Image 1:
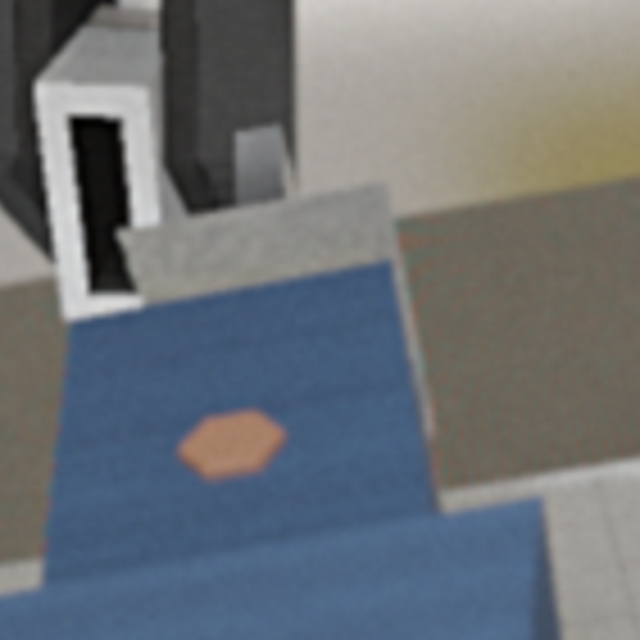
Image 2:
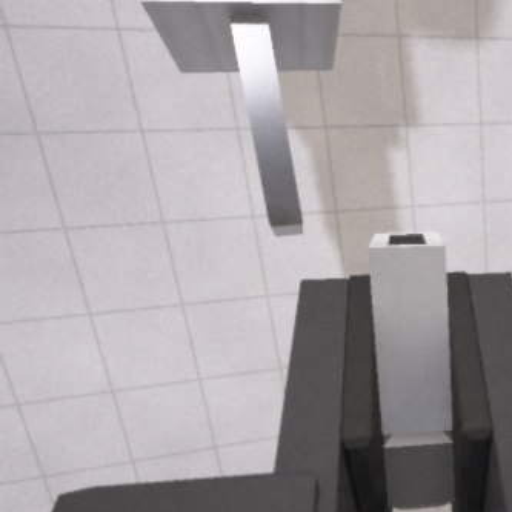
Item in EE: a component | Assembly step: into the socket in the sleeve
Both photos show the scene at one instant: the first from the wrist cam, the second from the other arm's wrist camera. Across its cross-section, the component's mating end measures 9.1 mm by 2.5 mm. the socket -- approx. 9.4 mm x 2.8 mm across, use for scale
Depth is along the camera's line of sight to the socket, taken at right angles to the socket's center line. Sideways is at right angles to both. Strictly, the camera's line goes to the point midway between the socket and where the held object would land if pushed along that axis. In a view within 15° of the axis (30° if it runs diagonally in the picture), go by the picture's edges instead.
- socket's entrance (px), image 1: [104, 208]
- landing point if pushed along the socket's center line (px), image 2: [289, 242]
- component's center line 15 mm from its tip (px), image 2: [252, 38]
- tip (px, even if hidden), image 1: [277, 208]
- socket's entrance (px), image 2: [406, 238]
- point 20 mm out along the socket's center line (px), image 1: [38, 326]
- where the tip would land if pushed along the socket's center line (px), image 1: [279, 203]
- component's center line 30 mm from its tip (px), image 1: [295, 505]
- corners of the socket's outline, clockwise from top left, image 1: [68, 116], [120, 118], [138, 295], [89, 293]
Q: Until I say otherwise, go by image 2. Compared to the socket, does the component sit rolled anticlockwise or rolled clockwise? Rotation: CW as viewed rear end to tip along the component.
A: anticlockwise
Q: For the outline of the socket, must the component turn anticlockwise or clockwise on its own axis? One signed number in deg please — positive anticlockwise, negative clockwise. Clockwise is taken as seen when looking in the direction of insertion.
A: -10
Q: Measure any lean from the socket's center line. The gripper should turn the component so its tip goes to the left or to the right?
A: So the tip goes to the left.
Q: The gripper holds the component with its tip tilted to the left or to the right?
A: The tip is tilted to the right.
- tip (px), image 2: [288, 231]
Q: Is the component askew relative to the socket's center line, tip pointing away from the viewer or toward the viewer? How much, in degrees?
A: toward, 9 degrees
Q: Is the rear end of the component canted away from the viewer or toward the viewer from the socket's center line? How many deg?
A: away, 9 degrees
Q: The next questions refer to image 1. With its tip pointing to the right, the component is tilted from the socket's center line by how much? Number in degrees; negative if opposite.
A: -9
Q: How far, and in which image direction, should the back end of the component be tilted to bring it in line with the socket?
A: 9° to the left
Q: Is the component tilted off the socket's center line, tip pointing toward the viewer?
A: yes
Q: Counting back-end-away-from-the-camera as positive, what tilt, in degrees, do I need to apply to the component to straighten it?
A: -5 degrees
